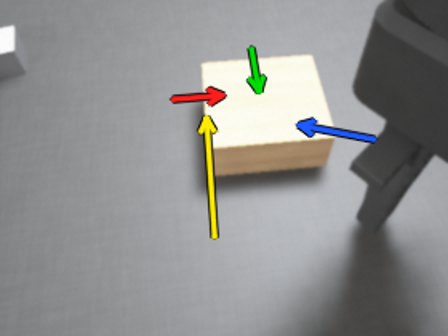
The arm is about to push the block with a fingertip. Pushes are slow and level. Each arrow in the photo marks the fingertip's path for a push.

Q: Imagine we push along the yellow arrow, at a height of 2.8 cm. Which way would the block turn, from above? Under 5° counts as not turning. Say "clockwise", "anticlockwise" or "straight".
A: clockwise
